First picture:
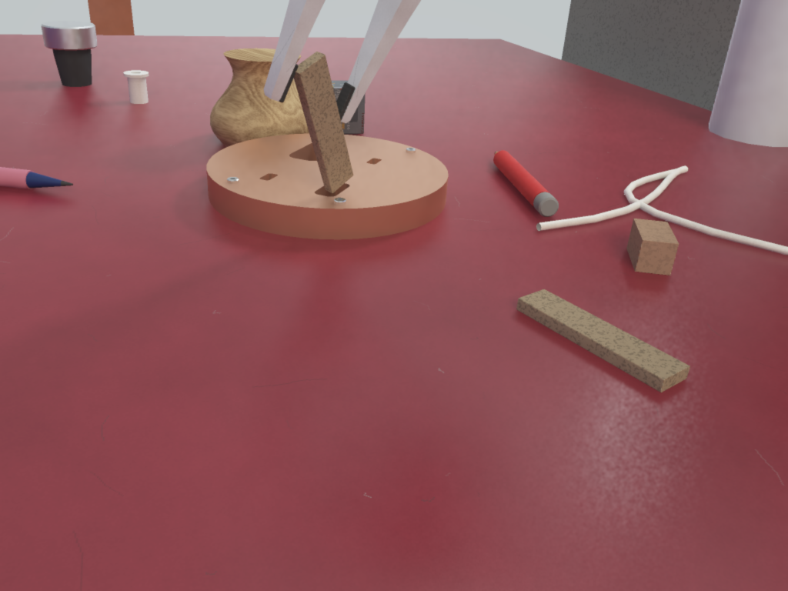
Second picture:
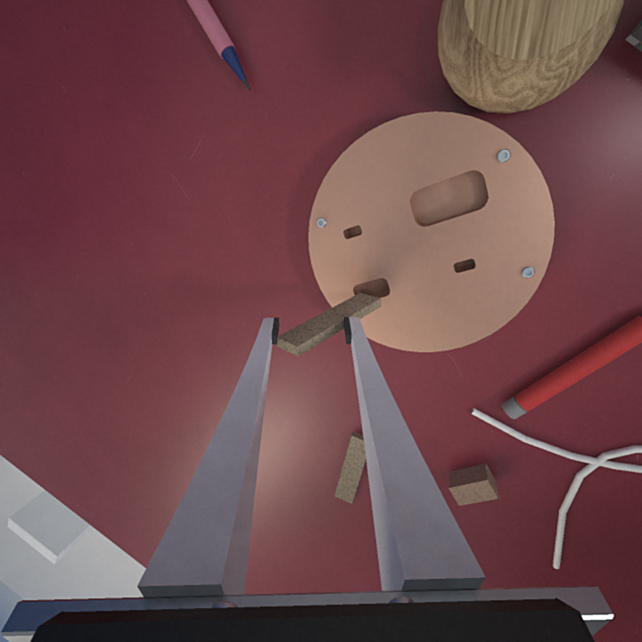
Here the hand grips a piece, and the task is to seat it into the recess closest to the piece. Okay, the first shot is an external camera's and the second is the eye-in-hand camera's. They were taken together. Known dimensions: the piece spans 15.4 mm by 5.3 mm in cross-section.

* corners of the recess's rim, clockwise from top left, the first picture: (311, 193), (331, 180), (352, 184), (333, 197)

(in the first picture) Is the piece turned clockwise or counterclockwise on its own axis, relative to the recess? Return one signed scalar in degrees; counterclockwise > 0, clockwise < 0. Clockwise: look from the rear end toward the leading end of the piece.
-19.8

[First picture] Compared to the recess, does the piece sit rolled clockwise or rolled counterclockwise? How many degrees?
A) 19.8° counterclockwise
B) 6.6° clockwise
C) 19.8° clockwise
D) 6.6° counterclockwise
C
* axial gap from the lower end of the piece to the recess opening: 4.4 mm
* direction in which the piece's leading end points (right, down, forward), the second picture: [0.68, -0.37, 0.63]
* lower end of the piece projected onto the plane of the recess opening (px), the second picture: (371, 297)

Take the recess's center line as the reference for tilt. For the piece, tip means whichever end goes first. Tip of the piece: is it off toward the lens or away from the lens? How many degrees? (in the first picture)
Away from the lens, 22.1°

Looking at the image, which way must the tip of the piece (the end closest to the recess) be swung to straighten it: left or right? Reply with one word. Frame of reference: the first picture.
left

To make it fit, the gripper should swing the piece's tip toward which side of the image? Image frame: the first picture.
Left
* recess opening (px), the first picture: (332, 188)
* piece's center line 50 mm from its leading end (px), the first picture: (316, 94)
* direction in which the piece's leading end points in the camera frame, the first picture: [0.14, 0.63, 0.76]

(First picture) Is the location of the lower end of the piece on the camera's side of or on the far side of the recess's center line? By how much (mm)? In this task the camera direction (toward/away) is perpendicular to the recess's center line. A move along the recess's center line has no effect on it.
camera's side, 2.8 mm
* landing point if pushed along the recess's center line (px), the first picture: (339, 191)
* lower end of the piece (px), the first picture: (339, 182)
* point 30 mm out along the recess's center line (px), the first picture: (333, 128)
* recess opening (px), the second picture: (371, 290)
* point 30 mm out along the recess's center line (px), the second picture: (359, 306)
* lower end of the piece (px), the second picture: (370, 299)

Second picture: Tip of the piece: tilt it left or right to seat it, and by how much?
Left by 24.1°

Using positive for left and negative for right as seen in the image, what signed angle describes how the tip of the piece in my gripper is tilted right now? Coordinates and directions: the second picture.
-24.1°
